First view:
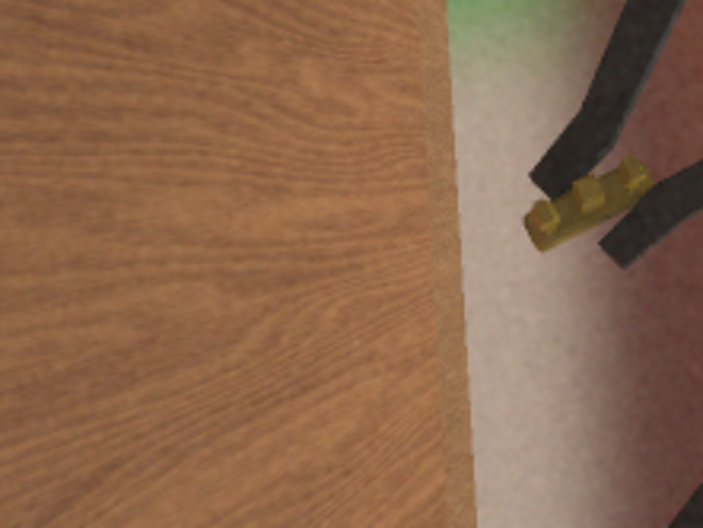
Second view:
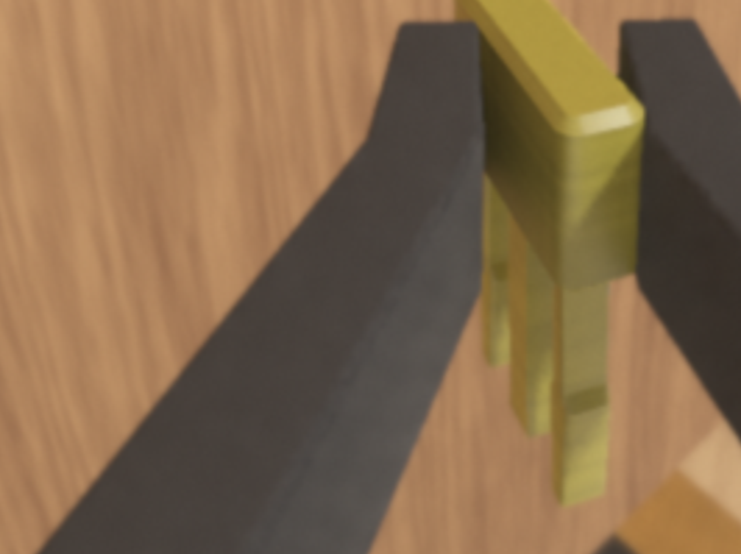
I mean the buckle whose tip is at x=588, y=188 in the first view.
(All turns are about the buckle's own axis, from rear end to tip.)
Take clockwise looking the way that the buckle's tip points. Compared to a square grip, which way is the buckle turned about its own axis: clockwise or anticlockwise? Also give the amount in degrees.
Anticlockwise, 19°

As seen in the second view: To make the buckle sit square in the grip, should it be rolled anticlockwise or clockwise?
Clockwise

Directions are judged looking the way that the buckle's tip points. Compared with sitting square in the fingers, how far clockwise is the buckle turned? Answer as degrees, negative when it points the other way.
-19

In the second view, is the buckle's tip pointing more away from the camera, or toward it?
Away

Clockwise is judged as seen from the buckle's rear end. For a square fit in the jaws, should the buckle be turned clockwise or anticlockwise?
Clockwise
